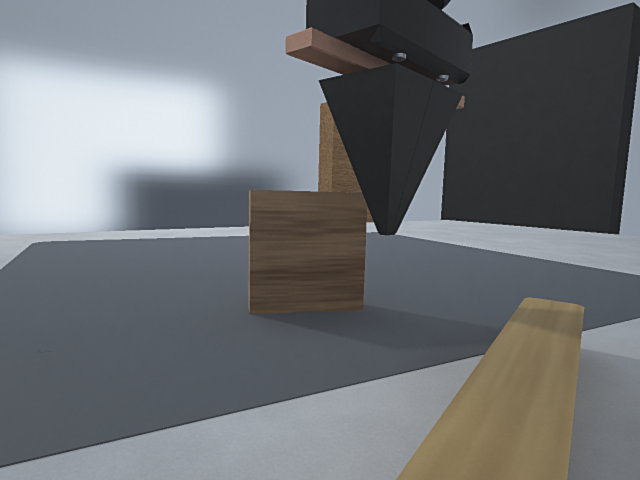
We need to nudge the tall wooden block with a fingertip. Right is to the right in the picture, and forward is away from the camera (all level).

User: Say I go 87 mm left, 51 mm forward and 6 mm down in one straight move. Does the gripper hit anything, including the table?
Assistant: Yes.
